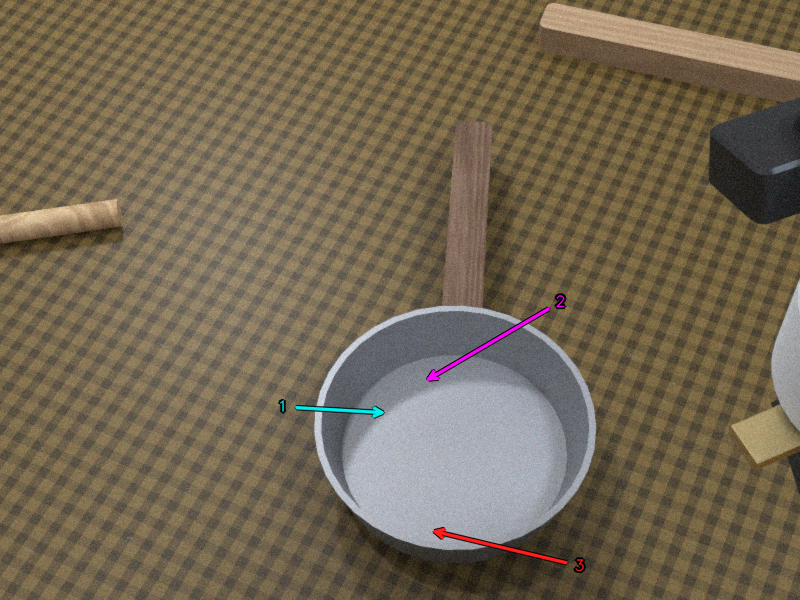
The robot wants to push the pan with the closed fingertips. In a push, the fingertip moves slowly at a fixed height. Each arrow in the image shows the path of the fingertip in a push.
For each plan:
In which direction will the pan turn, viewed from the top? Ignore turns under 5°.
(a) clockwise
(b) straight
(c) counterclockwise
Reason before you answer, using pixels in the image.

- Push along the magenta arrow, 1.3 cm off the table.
Center of mass: (455, 420)
Path: (548, 309) to (428, 378)
Looking along the push, its line passes 2.9 cm right of the center of mass.
Pushing on the right turns it counterclockwise.
Answer: c
